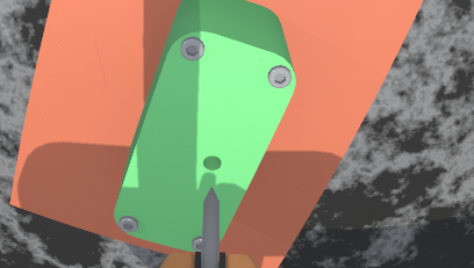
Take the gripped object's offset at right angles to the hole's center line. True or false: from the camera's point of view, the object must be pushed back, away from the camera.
False

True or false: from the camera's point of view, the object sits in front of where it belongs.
False

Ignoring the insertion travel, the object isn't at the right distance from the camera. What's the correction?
Bring it closer to the camera.
